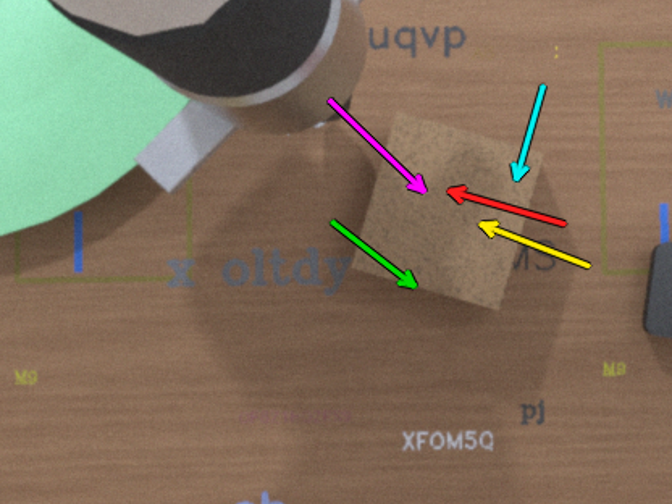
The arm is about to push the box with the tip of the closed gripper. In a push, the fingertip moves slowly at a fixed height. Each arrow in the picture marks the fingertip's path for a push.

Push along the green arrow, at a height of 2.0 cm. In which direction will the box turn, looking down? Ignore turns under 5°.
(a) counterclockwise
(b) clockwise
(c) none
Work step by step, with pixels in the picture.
The push goes from (333, 222) to (413, 285).
In the picture, it goes mostly right.
The center of mass is at (450, 214).
The push's line passes below the center of mass.
Pushing right, below the center of mass, turns it counterclockwise.
Answer: a
